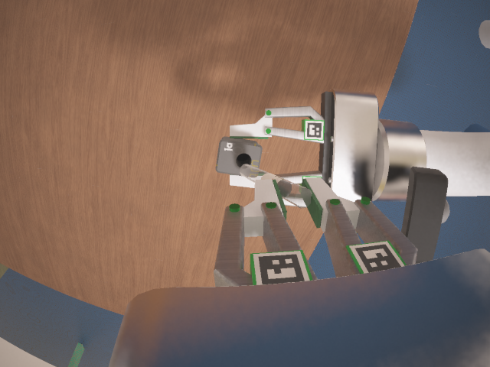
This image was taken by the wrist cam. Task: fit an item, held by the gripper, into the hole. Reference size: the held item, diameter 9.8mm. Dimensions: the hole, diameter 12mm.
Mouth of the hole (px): (243, 160)
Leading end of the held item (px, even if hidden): (245, 170)
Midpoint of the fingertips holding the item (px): (288, 187)
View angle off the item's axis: 20.9°
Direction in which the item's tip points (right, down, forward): [-0.33, -0.19, 0.92]
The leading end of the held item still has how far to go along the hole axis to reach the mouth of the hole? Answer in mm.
Can't tell exactly when looking along the axis: roughly 0 to 11 mm. A look from the side would settle it.
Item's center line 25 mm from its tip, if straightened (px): (247, 177)
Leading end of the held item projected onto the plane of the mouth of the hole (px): (244, 168)
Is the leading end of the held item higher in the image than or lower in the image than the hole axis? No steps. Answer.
Lower
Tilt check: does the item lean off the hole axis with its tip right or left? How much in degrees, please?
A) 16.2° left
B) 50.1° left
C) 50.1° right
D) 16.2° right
A
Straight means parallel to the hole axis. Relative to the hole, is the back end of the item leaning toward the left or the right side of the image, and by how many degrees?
Toward the right side, 16.2 degrees
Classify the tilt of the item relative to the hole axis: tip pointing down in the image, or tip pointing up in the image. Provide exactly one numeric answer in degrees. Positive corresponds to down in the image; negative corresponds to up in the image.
1.0
